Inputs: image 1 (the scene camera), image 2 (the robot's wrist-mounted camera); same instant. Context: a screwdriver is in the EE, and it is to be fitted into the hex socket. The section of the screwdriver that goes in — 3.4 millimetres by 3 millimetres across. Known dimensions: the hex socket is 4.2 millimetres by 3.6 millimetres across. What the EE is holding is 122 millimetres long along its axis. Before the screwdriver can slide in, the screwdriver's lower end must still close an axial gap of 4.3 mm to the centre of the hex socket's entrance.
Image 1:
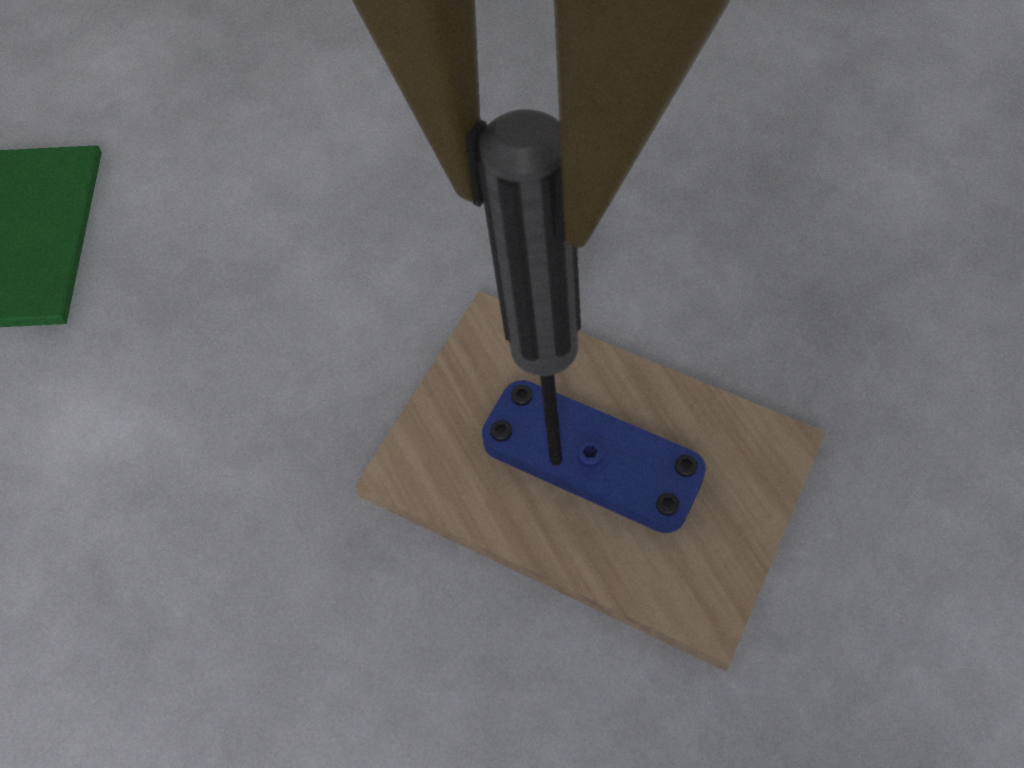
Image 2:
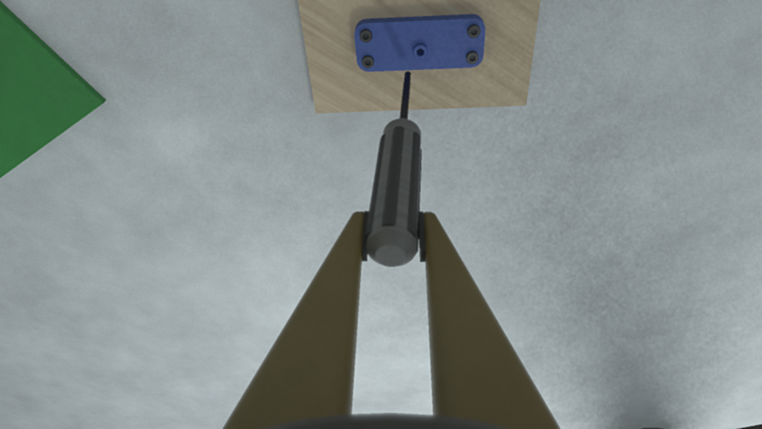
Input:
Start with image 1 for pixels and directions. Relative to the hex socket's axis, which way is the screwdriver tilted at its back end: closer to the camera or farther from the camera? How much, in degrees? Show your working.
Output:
If it were straight, the screwdriver would be seen about 26° from end-on
It's seen about 28° from end-on
Its back end leans 28 - 26 = 2° farther from the camera, so its tip points closer to the camera
Answer: 2° farther
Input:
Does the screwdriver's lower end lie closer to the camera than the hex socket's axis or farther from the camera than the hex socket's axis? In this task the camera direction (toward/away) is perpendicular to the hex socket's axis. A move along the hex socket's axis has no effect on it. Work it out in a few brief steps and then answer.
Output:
Image 1: tip at [556, 461], hex socket at [590, 451]
Image 2: tip at [407, 74], hex socket at [420, 52]
Let g be the gap along the axis, d the offset away from image 1's camera, and s the offset to the right in image 1
s ≈ -9.1 mm
In image 1 it looks -3.2 mm out along the axis: 0.45 g + 0.89 d + 0.03 s = -3.2
In image 2 it looks 9.1 mm out along the axis: 0.39 g - 0.87 d - 0.31 s = 9.1
Solving: g = 4.1 mm, d = -5.4 mm
Answer: closer
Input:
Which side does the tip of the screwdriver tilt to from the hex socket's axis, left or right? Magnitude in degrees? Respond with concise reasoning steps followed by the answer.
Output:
Tip at [556, 461]
50 mm back along its center line: [545, 359]
If it were straight, that would be at [556, 363]
The difference has a component of 11.4 px left
At about 4.42 px/mm, that's 11.4 / 4.42 = 2.6 mm
Its back end leans asin(2.6 / 50) = 3° that way, so its tip points right
Answer: 3° right
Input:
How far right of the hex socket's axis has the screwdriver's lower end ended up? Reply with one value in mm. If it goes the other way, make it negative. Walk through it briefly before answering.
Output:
Tip at [556, 461], hex socket at [590, 451]
Gap along the axis ≈ 4.3 mm
Pushed straight in, it lands at [556, 468]
Its miss has a component of 33.6 px left
Scale that way ≈ 3.7 px/mm
Offset = 33.6 / 3.7 = 9.1 mm
Answer: -9.1
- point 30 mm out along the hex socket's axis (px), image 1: [593, 397]
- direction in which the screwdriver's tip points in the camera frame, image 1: [0.08, 0.52, 0.85]
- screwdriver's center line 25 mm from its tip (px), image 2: [405, 99]
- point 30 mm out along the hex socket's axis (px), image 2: [422, 81]
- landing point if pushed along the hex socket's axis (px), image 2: [407, 70]
